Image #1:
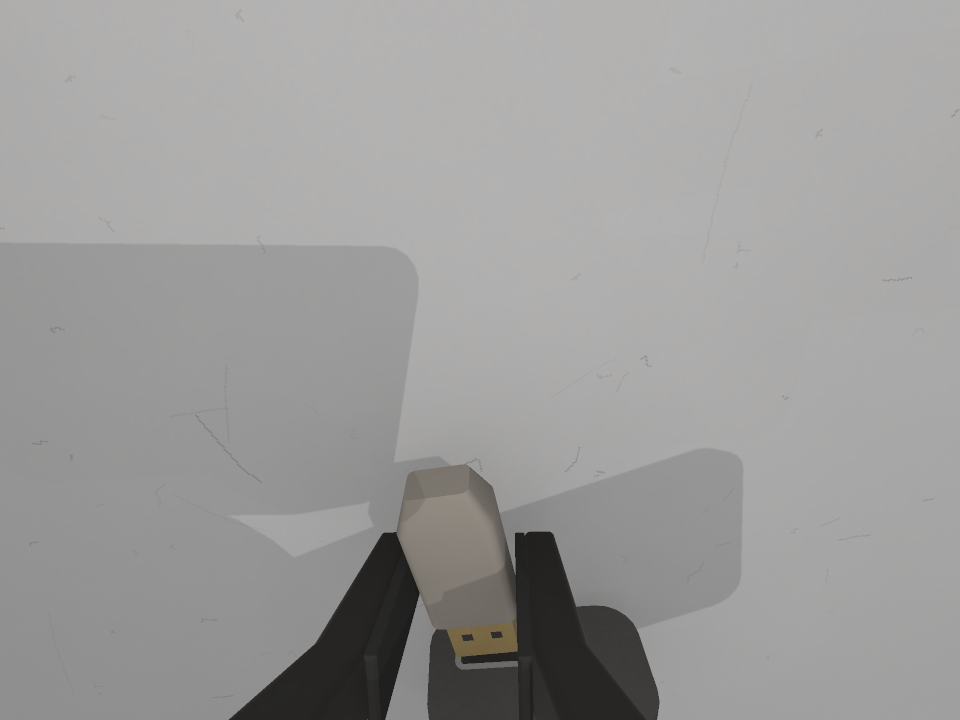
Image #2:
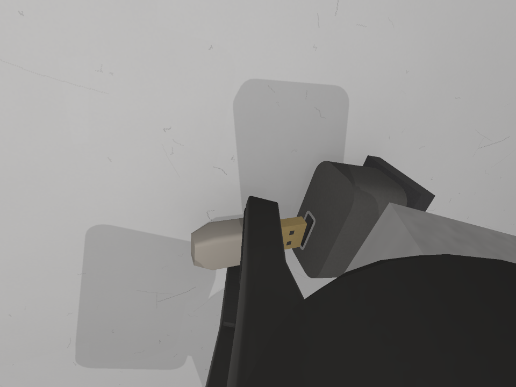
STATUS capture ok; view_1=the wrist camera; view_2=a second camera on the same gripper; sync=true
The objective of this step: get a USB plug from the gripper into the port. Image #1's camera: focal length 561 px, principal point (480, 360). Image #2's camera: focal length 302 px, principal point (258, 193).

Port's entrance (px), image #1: (494, 649)
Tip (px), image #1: (488, 643)
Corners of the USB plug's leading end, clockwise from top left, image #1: (457, 635), (519, 629), (520, 651), (456, 657)
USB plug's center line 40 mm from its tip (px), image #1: (438, 486)
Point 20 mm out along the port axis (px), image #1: (491, 570)
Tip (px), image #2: (301, 231)
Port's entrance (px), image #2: (305, 230)
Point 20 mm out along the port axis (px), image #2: (256, 228)
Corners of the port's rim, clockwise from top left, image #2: (308, 212), (314, 220), (302, 247), (297, 239)
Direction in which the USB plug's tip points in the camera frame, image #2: [0.93, -0.10, 0.37]
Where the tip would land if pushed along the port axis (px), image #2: (303, 231)
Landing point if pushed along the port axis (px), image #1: (488, 647)
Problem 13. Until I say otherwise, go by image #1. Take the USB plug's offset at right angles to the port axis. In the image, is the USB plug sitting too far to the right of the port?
No
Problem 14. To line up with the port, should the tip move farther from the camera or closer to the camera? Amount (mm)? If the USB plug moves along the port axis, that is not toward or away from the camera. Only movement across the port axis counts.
0 mm
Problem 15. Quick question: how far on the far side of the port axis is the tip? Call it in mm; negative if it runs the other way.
0
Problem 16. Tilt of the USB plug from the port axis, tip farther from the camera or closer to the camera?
Farther
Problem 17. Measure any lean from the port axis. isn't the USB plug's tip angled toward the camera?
no
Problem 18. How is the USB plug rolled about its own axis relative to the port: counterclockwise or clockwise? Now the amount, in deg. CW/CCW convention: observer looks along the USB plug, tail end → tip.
Clockwise, 4°
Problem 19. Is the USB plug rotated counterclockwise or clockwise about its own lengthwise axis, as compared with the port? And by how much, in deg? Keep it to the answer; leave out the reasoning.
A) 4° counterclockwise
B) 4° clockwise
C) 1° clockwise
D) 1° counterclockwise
B
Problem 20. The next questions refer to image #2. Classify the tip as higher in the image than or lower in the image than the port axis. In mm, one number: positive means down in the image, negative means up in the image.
1
